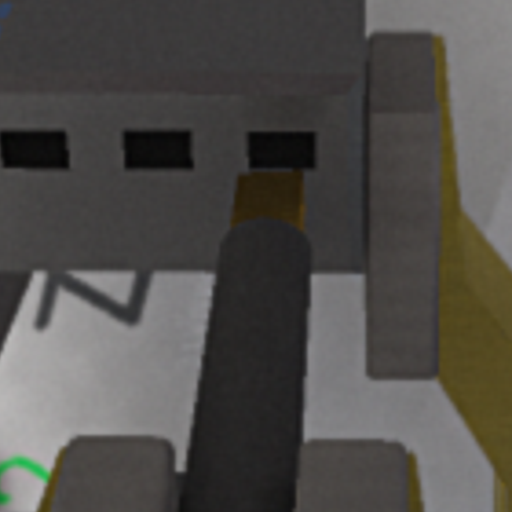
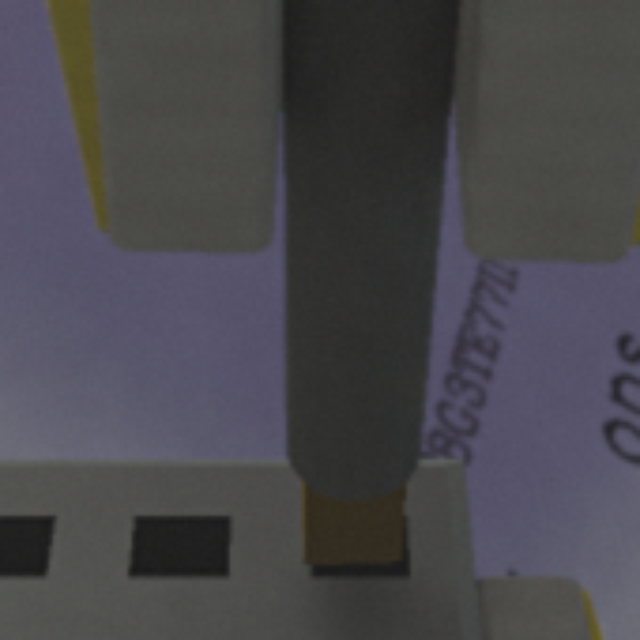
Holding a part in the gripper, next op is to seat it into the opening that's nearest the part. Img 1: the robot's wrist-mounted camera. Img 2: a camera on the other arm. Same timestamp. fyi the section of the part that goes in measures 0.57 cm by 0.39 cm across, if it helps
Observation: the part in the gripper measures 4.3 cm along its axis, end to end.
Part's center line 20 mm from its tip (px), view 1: (254, 361)
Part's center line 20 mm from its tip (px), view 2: (359, 298)
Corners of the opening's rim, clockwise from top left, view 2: (309, 515), (407, 515), (411, 577), (309, 577)
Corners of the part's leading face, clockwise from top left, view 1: (237, 172), (303, 169), (306, 205), (241, 208)
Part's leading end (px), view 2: (350, 535)
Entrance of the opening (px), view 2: (359, 546)
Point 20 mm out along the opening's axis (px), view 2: (365, 320)
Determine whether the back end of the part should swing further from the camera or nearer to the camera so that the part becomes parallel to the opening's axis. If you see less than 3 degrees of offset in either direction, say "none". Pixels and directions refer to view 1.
none
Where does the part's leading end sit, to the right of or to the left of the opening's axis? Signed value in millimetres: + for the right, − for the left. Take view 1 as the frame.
0
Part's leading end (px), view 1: (272, 189)
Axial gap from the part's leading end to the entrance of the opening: 3 mm
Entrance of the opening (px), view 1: (281, 150)
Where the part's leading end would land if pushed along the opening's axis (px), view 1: (275, 165)
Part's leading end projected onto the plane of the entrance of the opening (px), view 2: (349, 569)
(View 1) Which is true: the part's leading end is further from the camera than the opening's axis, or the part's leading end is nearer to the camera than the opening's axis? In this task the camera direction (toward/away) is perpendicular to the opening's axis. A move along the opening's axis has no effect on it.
Further
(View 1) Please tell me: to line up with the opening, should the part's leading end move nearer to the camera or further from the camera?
Nearer
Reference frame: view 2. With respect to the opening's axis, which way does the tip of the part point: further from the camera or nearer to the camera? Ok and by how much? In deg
Nearer, 1 degree
